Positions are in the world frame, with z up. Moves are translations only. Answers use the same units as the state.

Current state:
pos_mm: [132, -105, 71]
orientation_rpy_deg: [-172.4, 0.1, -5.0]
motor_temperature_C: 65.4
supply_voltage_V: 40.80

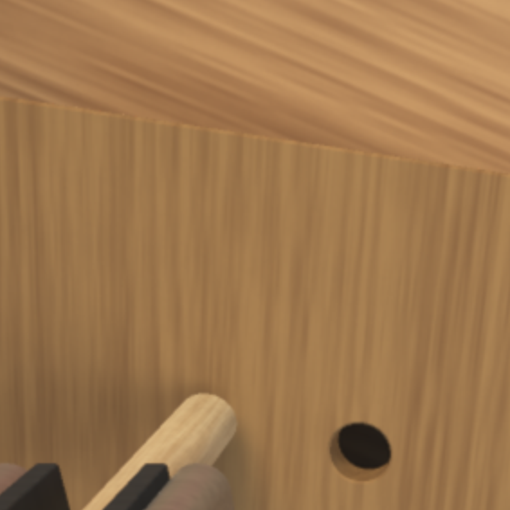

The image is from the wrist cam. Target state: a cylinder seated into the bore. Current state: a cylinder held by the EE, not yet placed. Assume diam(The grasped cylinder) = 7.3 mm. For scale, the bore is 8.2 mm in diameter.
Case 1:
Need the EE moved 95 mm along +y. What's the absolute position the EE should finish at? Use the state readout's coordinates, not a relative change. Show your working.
Now at [132, -105, 71]
Move by [0, 95, 0]
x: 132 + 0 = 132
y: -105 + 95 = -10
z: 71 + 0 = 71
Final answer: [132, -10, 71]
